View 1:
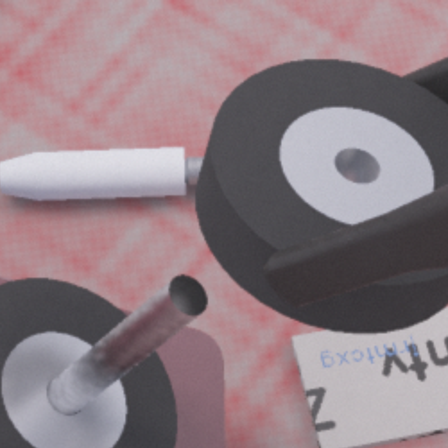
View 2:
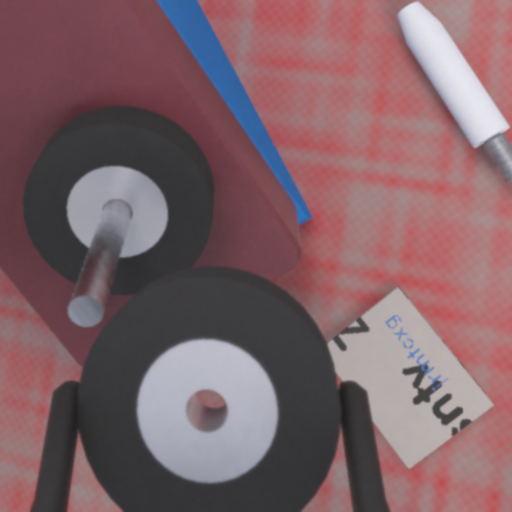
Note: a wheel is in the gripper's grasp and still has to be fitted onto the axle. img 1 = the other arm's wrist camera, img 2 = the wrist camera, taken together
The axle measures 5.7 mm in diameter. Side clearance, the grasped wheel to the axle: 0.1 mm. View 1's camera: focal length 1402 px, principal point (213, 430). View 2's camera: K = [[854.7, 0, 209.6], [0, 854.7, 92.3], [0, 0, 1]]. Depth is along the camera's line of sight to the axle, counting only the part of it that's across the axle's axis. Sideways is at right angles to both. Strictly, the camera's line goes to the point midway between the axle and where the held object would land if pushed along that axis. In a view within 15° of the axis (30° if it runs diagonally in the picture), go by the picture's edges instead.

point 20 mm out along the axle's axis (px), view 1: (279, 220)
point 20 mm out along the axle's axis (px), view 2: (59, 394)
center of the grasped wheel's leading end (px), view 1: (334, 221)
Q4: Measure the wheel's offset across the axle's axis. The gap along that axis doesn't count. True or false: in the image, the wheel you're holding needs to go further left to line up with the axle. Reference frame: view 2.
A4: True
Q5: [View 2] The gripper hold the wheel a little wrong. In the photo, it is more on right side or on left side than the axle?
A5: Right side
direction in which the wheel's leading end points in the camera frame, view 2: [0.10, 0.05, 0.99]
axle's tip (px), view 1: (188, 295)
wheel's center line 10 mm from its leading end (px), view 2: (207, 409)
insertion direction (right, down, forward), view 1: [-0.53, 0.35, 0.77]
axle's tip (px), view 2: (85, 311)
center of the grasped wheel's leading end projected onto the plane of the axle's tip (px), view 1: (303, 245)
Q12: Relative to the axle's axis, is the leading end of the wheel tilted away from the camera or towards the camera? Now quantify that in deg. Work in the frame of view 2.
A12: 21 degrees away
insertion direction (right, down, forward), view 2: [0.04, -0.33, 0.94]
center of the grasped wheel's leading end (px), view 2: (214, 388)
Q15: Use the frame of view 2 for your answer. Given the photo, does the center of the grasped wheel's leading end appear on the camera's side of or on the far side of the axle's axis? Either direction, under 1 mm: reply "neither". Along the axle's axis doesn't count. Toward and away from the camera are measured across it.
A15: far side
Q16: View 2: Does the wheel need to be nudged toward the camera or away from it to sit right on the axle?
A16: Toward it
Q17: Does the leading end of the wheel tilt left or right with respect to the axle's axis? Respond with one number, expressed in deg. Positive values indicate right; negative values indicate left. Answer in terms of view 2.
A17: 7
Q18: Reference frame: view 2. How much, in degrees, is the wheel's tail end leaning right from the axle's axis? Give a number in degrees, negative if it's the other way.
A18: -7
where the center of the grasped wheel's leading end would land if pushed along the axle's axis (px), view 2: (215, 360)
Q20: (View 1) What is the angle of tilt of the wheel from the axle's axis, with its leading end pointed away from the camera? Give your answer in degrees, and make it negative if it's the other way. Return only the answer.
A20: 8
